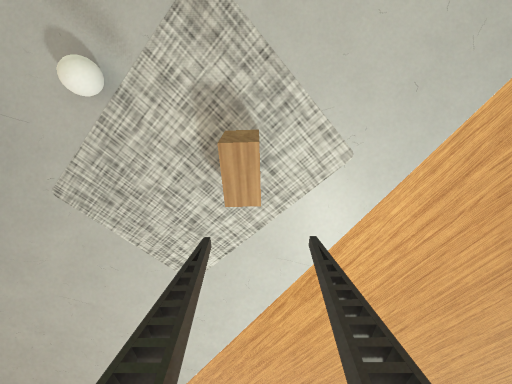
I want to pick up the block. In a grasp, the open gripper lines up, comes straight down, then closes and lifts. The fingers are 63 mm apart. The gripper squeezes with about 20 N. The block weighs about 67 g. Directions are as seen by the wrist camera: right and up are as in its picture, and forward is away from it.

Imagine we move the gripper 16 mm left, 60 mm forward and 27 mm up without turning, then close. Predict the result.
The fingers miss it, and close on air.

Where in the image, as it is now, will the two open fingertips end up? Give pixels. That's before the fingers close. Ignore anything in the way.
(206, 197) and (275, 196)

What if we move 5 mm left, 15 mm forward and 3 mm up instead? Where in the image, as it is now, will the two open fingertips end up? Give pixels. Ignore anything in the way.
(208, 232) and (297, 232)

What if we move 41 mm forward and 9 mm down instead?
(221, 241) and (296, 240)
